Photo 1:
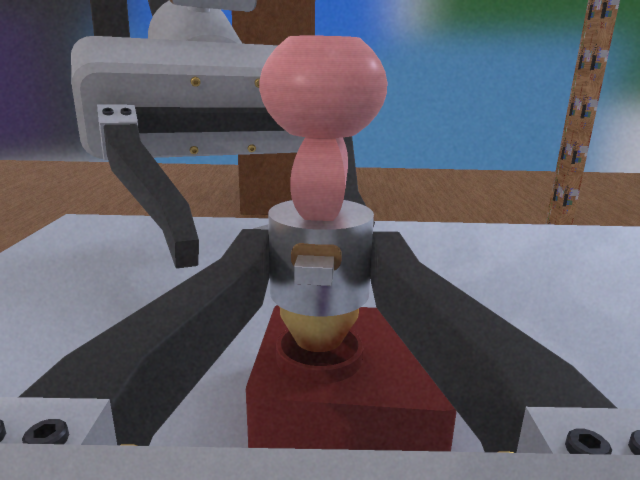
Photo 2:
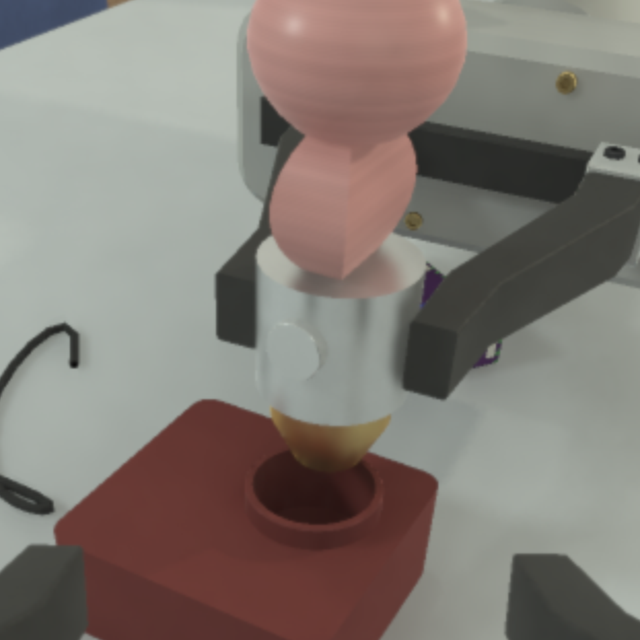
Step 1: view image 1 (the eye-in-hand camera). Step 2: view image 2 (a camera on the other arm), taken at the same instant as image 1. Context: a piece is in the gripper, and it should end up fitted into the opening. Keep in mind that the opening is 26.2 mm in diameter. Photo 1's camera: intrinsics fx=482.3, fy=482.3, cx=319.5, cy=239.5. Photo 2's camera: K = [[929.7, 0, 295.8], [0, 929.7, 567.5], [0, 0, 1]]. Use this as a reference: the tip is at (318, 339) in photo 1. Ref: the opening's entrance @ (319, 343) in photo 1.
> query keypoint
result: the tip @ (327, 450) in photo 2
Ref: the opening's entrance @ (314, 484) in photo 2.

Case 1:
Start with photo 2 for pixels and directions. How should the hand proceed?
Move the piece 2.4 mm left and 5.2 mm closer to the camera. Then push it straight in.
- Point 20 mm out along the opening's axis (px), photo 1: (320, 289)
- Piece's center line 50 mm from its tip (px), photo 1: (321, 188)
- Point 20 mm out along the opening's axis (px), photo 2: (319, 404)
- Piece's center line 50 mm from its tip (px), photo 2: (344, 219)
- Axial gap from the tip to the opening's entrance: 5.1 mm
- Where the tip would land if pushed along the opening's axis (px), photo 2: (326, 469)
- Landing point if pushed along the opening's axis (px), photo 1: (318, 352)
